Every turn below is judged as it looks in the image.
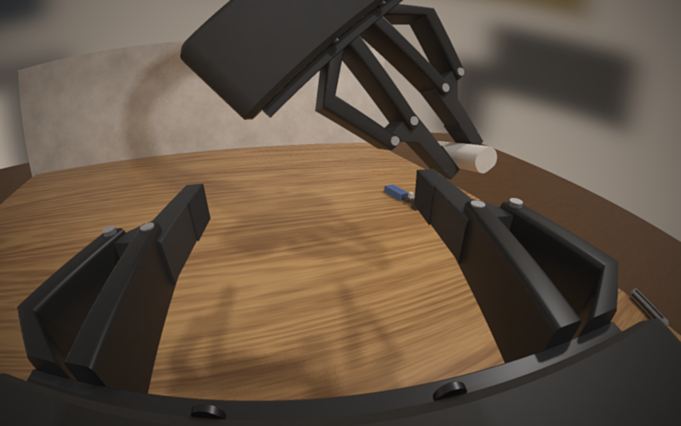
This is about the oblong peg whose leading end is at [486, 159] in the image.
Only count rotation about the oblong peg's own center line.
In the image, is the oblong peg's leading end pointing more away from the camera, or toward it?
Toward
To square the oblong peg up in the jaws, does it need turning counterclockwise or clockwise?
Counterclockwise
